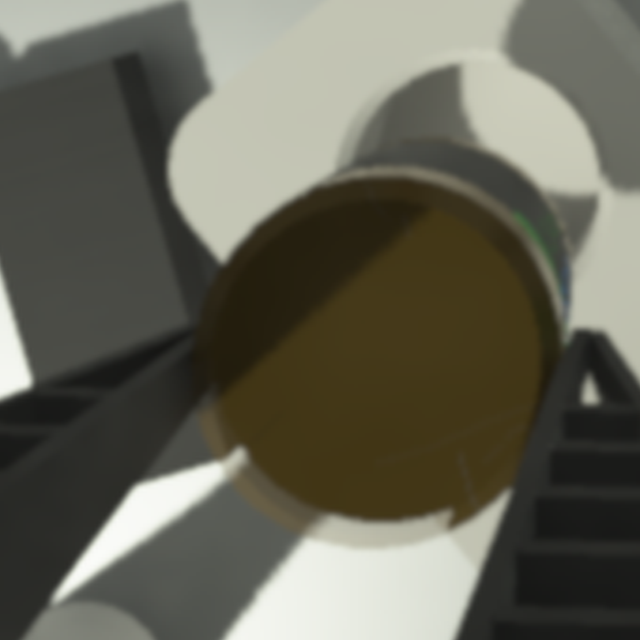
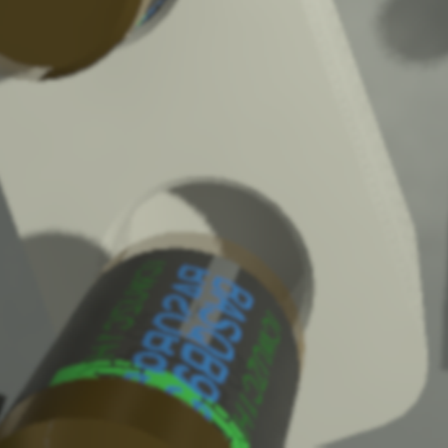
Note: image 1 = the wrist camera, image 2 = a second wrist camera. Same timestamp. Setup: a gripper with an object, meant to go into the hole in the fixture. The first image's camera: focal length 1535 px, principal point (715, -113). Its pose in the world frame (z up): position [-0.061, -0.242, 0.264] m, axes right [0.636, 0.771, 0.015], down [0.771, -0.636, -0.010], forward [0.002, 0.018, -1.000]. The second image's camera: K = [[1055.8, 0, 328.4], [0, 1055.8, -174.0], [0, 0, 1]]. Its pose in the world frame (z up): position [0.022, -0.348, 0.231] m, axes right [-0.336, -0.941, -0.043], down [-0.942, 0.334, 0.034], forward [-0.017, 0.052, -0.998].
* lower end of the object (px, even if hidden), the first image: (433, 276)
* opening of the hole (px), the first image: (472, 189)
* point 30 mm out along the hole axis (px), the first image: (437, 236)
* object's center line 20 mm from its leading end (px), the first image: (412, 308)
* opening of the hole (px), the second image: (204, 285)
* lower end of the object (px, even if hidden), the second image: (194, 334)
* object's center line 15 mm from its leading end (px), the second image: (168, 395)
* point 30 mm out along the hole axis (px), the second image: (171, 380)
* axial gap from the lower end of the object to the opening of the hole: 26 mm
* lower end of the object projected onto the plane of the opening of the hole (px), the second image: (220, 257)
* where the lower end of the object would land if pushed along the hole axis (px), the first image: (465, 230)
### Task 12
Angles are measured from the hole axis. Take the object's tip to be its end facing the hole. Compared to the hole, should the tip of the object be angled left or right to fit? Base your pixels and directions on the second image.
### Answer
Left.
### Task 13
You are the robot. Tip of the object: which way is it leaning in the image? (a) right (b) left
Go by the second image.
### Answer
a
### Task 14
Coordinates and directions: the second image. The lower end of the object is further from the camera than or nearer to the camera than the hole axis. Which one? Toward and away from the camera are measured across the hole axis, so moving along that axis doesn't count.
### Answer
nearer
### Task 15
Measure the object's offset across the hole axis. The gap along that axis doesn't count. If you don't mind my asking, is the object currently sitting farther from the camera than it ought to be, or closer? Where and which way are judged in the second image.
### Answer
closer
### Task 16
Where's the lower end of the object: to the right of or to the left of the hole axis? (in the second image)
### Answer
right
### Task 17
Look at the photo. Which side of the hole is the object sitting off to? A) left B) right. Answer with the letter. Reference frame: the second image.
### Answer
B
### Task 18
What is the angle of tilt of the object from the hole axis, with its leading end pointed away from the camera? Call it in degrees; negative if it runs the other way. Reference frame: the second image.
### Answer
-4
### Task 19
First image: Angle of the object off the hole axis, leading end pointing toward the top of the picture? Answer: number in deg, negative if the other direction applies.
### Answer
-4
